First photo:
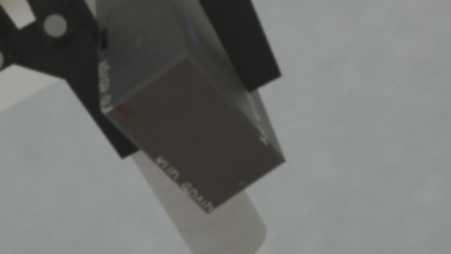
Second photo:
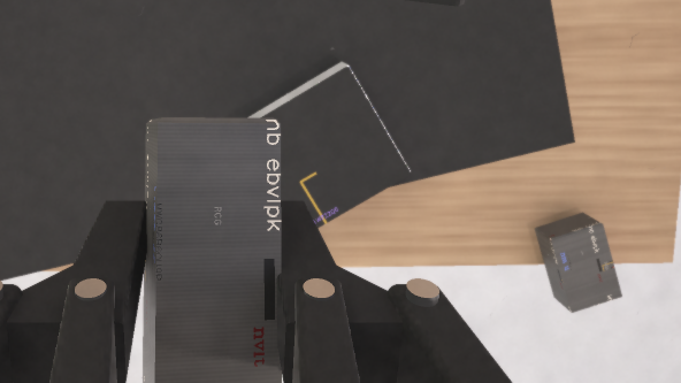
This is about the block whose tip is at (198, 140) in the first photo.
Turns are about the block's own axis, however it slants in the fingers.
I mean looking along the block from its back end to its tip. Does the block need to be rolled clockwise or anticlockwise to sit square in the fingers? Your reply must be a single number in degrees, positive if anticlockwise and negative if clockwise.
9
